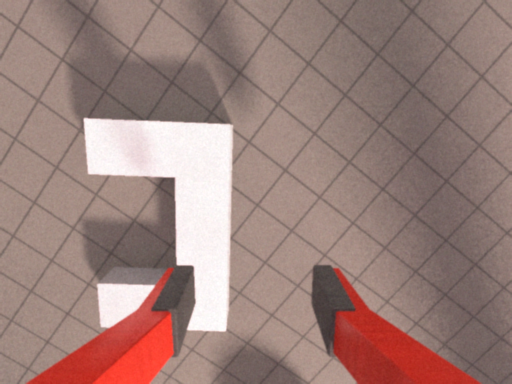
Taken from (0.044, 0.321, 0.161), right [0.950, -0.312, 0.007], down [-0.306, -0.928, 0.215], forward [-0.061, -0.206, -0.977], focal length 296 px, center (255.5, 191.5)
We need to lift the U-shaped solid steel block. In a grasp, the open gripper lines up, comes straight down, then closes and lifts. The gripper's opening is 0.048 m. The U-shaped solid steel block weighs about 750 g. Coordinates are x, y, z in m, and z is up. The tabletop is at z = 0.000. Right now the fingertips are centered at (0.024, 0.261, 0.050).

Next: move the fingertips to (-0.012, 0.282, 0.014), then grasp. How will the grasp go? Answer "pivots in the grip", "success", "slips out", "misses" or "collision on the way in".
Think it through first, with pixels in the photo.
Open fingertips: (129, 234) and (221, 234)
Their height above the table: 0.014 m
Way in: a finger hits the U-shaped solid steel block at (222, 253).
Answer: collision on the way in
